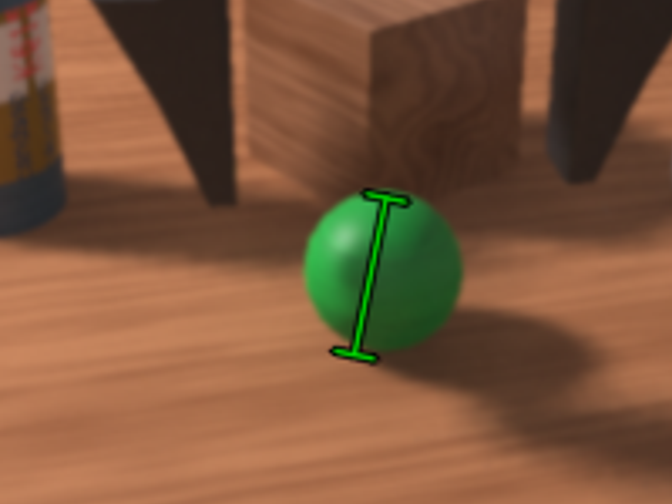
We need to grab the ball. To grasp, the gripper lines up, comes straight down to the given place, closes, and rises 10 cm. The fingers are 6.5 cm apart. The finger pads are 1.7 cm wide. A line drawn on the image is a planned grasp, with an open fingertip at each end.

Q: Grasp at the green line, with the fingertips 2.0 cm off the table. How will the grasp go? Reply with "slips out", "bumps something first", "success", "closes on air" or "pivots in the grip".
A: success
